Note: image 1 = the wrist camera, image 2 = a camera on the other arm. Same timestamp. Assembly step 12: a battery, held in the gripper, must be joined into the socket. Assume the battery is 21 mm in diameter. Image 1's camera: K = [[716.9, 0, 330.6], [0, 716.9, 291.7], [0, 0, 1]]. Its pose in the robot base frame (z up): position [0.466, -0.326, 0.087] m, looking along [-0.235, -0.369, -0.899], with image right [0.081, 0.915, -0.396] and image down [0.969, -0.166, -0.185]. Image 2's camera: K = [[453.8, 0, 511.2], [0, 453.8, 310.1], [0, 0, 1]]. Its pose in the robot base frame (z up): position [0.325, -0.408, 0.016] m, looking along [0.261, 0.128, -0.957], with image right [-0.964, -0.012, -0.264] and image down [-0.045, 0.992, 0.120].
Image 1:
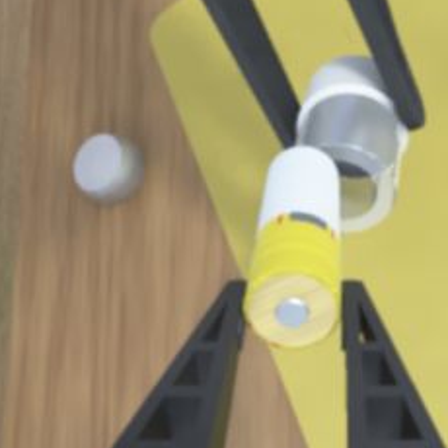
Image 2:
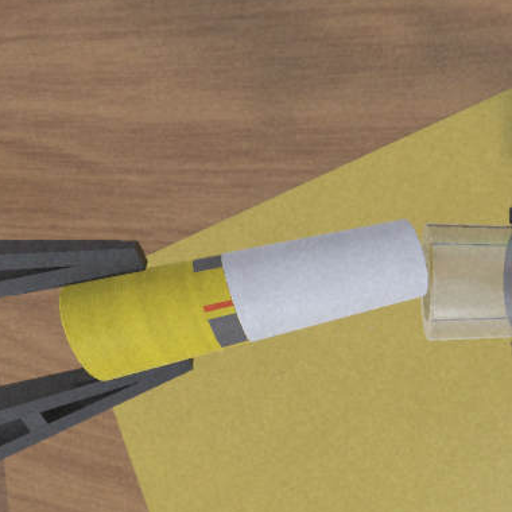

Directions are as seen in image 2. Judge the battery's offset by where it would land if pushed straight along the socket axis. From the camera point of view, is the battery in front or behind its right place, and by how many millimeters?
In front, 10.1 mm
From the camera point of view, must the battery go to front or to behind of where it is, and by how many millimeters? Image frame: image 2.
To behind, 10.1 mm
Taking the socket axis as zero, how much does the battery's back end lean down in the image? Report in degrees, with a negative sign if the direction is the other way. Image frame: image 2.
13
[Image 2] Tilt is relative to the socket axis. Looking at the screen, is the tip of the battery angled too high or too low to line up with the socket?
Too high
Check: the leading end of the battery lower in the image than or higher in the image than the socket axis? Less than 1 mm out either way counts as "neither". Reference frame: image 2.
higher
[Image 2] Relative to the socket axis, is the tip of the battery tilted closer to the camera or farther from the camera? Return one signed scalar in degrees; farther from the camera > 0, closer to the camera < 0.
10
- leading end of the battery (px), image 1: (303, 179)
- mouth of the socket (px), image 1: (339, 191)
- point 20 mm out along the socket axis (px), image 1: (330, 234)
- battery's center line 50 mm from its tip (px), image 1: (296, 264)
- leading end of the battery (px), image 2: (414, 257)
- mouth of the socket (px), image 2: (425, 282)
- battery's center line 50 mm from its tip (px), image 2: (200, 306)
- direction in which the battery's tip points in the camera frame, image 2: [0.87, -0.27, 0.42]
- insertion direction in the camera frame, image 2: [0.96, -0.03, 0.29]
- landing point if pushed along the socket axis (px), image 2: (429, 257)
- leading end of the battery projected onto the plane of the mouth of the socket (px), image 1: (305, 171)
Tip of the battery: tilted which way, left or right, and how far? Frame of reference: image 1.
5° to the left
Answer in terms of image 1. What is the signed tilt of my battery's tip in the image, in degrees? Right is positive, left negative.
-5°
